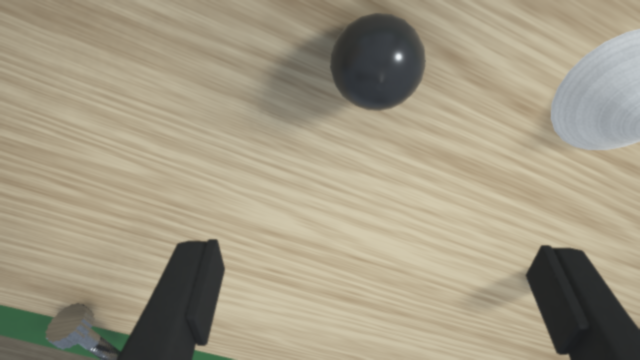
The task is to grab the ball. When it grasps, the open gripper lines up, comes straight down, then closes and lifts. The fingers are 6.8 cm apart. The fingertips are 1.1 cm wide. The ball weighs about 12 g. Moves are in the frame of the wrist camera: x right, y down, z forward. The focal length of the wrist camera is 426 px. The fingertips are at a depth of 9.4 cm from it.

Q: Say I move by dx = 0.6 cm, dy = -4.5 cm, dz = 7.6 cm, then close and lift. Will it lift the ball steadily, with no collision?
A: No.

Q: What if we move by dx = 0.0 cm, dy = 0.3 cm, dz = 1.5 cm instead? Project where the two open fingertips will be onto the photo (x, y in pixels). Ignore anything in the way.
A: (235, 255) and (502, 260)

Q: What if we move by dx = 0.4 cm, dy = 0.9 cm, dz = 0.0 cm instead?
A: (238, 296) and (548, 302)
